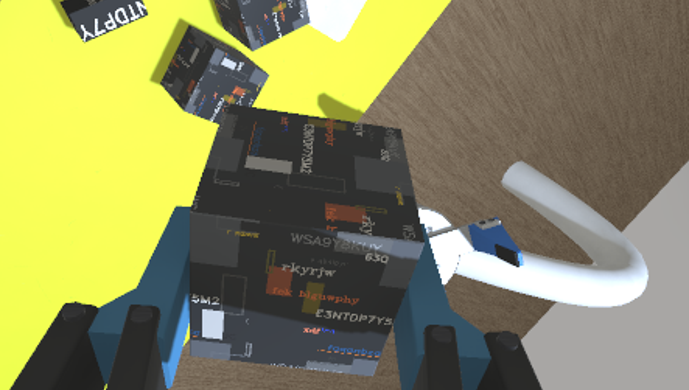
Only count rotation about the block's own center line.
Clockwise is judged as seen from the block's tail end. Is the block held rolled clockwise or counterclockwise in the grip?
Clockwise
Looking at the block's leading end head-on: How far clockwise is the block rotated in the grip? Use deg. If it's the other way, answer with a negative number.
-5
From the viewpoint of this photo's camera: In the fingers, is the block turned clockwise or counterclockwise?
Clockwise
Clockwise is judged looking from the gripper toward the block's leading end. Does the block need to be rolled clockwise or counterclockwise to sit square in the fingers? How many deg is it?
5° counterclockwise
